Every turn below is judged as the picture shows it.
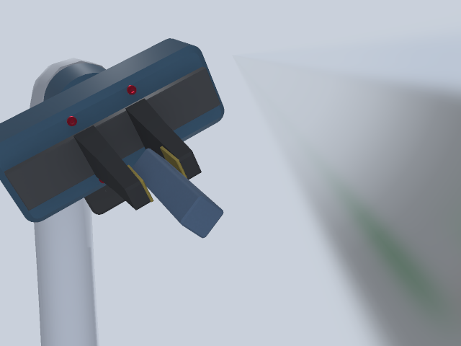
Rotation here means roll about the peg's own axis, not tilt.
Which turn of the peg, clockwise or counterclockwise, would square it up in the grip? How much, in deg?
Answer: Clockwise, 26°
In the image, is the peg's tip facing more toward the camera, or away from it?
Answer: Toward
